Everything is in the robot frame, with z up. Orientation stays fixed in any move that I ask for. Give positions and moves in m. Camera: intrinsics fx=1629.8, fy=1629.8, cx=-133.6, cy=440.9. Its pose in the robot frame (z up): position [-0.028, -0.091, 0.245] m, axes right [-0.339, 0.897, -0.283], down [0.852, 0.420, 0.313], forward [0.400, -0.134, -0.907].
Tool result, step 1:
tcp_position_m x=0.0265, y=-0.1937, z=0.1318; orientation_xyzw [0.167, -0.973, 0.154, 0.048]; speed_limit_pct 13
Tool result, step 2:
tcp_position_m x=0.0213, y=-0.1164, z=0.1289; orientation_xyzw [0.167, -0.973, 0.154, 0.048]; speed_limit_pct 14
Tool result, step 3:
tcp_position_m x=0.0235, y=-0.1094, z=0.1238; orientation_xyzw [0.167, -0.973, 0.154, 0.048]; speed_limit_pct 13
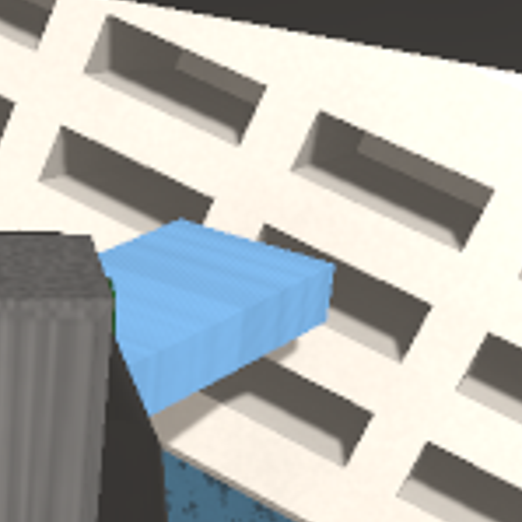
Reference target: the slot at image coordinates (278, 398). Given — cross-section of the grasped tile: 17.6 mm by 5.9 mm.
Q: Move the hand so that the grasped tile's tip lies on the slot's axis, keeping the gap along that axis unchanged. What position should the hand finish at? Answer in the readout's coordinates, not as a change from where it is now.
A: x=0.0354, y=-0.1022, z=0.1254
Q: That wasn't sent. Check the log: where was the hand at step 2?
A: x=0.0213, y=-0.1164, z=0.1289
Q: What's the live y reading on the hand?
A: -0.1094 m
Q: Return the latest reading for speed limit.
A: 13%
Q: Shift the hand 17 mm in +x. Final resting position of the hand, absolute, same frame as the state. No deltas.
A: x=0.0405, y=-0.1094, z=0.1238
